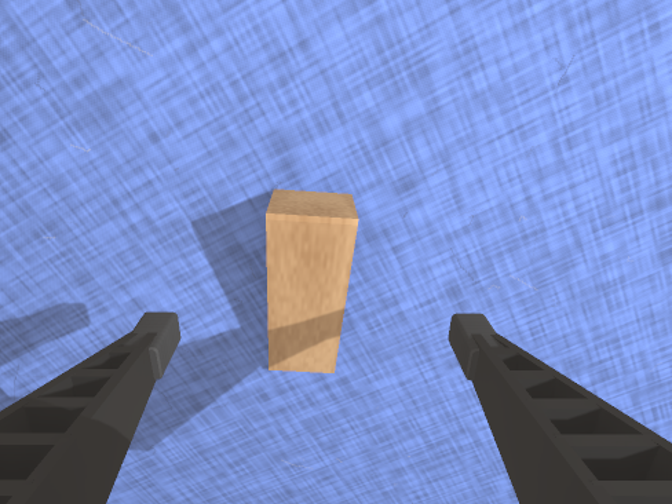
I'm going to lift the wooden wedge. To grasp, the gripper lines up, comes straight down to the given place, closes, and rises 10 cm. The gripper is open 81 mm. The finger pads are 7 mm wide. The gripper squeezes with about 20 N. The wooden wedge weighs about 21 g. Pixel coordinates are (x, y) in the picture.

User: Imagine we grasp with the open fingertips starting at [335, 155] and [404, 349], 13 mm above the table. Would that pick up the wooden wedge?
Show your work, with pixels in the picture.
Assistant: Way in: clear.
The fingers overlap it by 14 mm from their tips.
They meet a corner or a slope.
That's too steep for friction to hold.
Answer: No.
